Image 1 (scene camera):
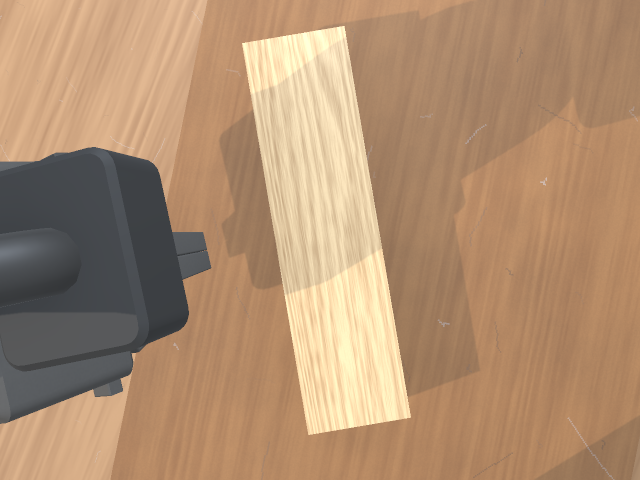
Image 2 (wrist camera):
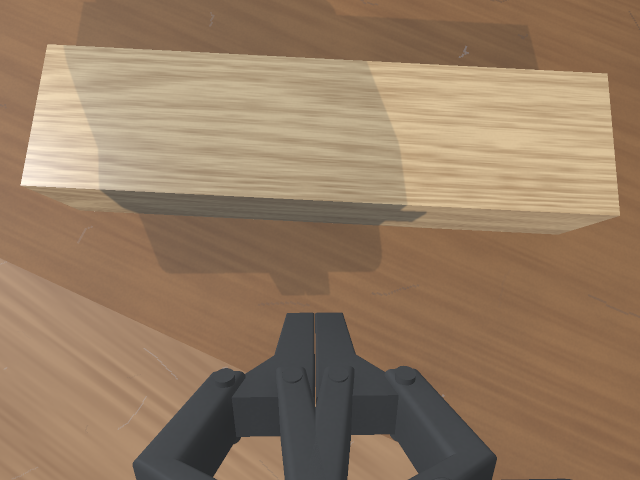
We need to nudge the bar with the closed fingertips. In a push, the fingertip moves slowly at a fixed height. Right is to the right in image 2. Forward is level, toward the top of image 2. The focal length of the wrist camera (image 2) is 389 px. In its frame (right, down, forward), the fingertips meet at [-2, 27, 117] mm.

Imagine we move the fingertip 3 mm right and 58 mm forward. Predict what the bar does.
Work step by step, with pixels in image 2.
The push goes from [314, 329] to [325, 148].
In image 2, it goes mostly up.
The center of mass is at [323, 147].
The push's line passes through the center of mass.
Pushing up, through the center of mass, slides it with almost no turn.
Answer: It slides along with almost no turn.

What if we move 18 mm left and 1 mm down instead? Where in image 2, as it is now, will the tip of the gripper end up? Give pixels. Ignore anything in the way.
[255, 329]

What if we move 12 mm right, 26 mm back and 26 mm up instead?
[369, 455]
